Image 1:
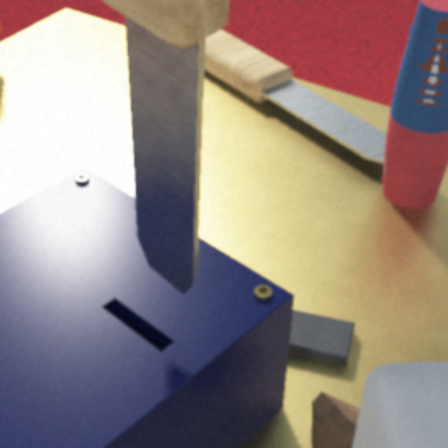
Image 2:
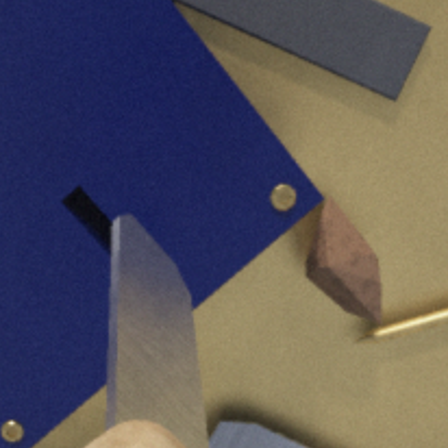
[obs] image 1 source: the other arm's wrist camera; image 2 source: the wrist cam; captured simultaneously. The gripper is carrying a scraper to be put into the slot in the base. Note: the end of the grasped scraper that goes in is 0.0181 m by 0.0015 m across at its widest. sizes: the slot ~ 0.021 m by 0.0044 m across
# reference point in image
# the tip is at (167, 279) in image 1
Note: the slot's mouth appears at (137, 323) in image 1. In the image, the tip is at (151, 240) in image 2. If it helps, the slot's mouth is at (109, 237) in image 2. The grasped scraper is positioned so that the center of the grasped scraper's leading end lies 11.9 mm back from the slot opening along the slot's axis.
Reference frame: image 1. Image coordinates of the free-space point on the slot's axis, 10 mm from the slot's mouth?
(134, 293)

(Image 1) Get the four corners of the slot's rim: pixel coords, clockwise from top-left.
(101, 306), (114, 297), (174, 341), (161, 352)

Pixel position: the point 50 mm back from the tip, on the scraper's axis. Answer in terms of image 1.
(164, 114)

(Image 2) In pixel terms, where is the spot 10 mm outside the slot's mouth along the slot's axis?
(107, 250)

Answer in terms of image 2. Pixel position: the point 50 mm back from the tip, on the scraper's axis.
(159, 393)

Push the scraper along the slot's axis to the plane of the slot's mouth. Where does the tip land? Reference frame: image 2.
(151, 225)

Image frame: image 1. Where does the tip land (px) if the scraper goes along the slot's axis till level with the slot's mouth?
(168, 315)

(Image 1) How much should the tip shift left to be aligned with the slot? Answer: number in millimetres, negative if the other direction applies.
7.6

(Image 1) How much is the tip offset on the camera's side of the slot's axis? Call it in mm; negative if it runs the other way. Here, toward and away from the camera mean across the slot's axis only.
-2.1

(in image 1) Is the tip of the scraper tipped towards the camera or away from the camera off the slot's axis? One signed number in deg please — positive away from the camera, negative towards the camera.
10

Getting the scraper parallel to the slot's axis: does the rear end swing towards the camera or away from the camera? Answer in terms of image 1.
Away
